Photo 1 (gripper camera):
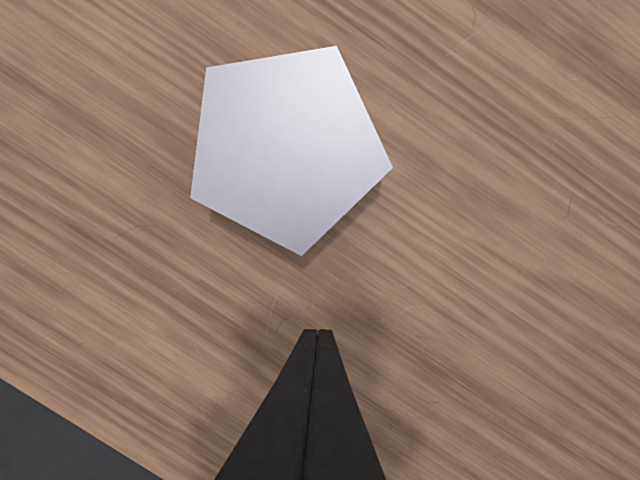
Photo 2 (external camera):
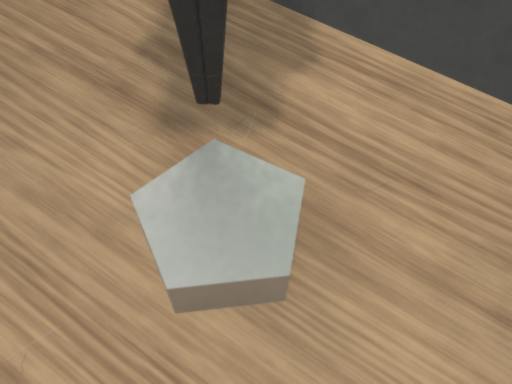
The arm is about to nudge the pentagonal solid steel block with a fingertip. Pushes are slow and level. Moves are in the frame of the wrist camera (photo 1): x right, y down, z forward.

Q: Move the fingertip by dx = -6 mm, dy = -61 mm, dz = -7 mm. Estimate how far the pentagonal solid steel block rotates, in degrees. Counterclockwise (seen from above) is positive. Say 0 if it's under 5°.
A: 0

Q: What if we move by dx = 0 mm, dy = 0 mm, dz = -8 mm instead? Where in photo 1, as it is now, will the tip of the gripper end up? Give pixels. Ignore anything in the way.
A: (317, 345)
